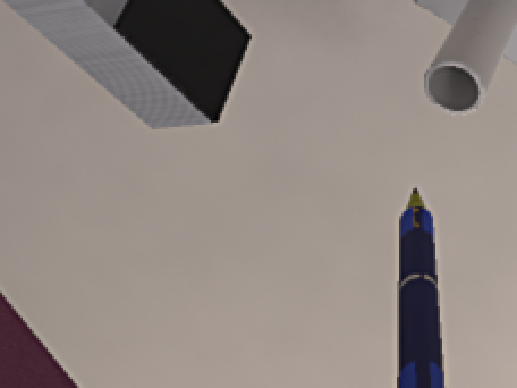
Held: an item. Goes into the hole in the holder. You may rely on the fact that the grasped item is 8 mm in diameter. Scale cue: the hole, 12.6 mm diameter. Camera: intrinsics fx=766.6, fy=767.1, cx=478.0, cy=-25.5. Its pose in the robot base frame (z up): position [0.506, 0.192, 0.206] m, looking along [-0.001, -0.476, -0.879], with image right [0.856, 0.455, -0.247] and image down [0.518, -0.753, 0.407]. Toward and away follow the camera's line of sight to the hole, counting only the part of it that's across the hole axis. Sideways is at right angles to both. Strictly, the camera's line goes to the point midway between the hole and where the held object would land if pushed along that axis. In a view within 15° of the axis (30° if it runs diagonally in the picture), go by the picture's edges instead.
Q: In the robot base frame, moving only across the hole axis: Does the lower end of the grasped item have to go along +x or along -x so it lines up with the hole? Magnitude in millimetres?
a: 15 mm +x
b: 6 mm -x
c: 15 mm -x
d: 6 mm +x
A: b

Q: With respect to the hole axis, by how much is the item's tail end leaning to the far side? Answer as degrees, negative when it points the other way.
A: -20

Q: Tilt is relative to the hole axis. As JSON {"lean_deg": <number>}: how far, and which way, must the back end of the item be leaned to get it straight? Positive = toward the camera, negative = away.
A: {"lean_deg": -20}

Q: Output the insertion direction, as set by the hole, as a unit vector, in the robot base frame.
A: [0.00, 0.00, -1.00]

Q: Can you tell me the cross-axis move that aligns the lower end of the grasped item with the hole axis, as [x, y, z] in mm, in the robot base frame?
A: [-5.5, 31.7, 0.0]

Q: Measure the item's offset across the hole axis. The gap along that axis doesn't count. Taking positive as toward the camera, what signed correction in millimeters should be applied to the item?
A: +32 mm

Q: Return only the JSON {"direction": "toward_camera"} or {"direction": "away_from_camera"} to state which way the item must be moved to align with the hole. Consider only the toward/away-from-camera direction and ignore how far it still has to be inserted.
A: {"direction": "toward_camera"}

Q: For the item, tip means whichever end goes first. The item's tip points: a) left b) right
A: a

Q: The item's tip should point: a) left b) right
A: b
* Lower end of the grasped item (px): (415, 188)
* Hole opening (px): (453, 88)
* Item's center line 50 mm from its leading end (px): (418, 314)
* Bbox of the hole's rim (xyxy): [428, 65, 479, 111]
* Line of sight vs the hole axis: 37°
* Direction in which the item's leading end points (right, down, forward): [-0.09, -0.21, 0.97]
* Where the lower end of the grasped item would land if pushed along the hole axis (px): (417, 184)
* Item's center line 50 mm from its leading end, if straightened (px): (334, 354)
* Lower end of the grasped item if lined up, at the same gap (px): (451, 93)
